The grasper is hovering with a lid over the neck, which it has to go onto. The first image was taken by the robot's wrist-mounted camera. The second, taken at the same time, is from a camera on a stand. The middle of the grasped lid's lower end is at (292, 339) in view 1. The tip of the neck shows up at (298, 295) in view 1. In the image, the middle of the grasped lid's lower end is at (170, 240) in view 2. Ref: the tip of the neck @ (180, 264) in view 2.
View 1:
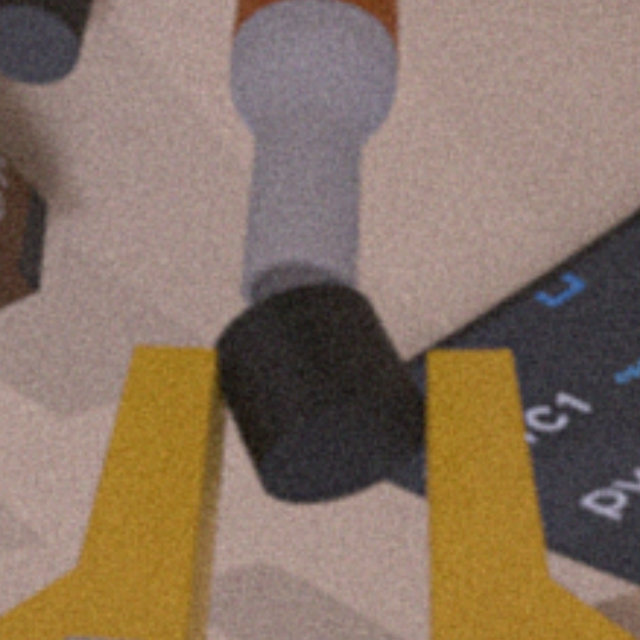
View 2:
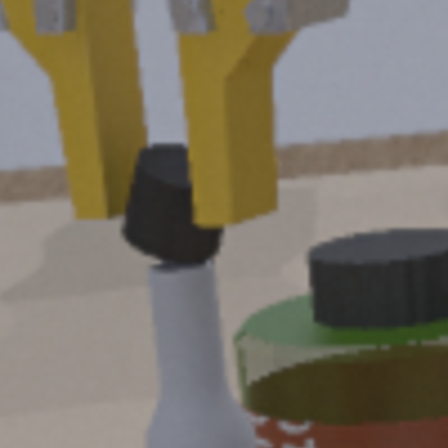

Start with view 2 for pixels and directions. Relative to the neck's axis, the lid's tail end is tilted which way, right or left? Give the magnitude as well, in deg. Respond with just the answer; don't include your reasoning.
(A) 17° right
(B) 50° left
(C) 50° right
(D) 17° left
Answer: A
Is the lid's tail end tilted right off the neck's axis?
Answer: Yes
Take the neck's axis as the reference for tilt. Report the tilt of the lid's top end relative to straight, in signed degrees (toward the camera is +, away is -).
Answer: +16°
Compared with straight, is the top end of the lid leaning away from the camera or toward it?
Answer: Toward
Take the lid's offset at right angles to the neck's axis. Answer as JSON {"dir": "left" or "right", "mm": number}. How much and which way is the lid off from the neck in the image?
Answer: {"dir": "left", "mm": 1}
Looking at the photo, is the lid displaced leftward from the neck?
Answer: Yes
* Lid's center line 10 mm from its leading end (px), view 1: (332, 421)
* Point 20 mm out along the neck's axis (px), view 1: (287, 475)
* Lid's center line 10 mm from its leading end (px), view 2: (182, 185)
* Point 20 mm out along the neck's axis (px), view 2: (166, 141)
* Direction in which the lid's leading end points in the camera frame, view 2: [-0.20, 0.88, 0.43]
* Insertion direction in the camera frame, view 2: [0.11, 0.98, 0.18]
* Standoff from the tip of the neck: 4 mm
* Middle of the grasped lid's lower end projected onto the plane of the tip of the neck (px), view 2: (173, 265)
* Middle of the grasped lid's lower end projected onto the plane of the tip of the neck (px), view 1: (294, 304)
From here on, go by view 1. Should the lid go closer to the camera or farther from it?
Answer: Closer
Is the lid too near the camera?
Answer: No
